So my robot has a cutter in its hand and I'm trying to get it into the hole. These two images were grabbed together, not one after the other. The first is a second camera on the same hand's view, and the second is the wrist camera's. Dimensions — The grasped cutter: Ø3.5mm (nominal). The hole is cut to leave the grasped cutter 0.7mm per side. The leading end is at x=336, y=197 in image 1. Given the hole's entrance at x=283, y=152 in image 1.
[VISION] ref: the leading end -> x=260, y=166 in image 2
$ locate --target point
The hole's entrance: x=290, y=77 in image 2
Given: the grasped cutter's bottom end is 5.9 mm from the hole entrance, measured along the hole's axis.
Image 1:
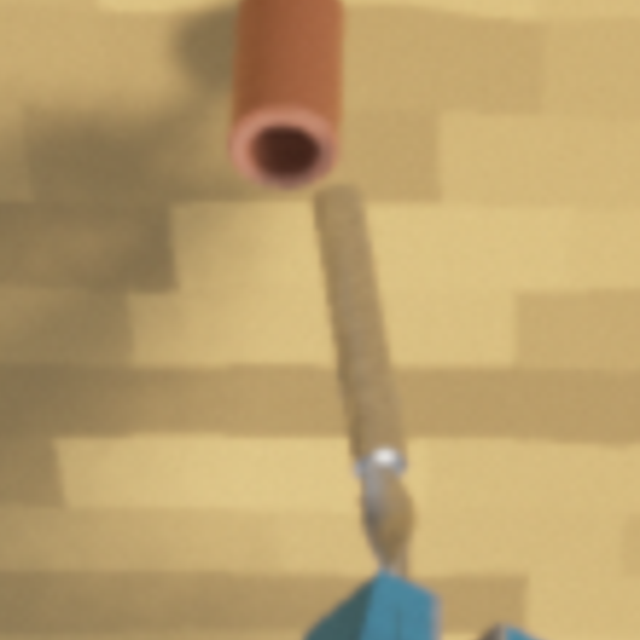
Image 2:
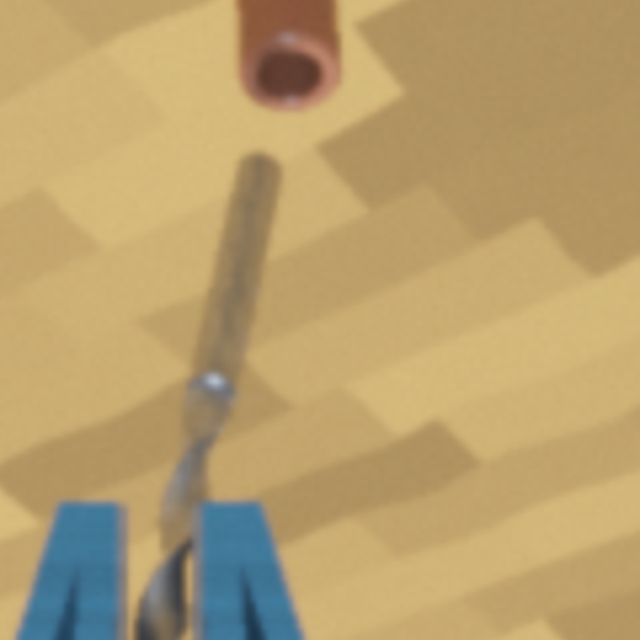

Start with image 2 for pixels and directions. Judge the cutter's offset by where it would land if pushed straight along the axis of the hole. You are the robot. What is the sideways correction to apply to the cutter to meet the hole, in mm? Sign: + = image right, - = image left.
+2.5 mm
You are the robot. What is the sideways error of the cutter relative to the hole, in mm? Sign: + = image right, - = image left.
-2.5 mm
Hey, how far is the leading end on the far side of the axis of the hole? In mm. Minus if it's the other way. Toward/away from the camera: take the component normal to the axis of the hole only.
3.2
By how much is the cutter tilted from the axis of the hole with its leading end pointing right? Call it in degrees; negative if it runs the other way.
10
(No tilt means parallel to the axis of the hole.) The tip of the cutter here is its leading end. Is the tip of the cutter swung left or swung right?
It's swung right.
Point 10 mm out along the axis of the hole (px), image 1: x=278, y=254
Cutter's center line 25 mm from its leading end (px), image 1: x=387, y=505
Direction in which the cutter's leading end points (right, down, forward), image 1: [-0.14, -0.83, 0.53]
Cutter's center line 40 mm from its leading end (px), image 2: x=165, y=606
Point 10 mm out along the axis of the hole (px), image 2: x=295, y=172
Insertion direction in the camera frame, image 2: [0.00, -0.78, 0.63]
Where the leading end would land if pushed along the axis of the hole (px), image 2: x=258, y=111
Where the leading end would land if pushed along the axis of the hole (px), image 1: x=339, y=137
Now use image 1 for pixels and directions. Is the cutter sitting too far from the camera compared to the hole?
No
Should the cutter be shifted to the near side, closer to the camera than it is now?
No
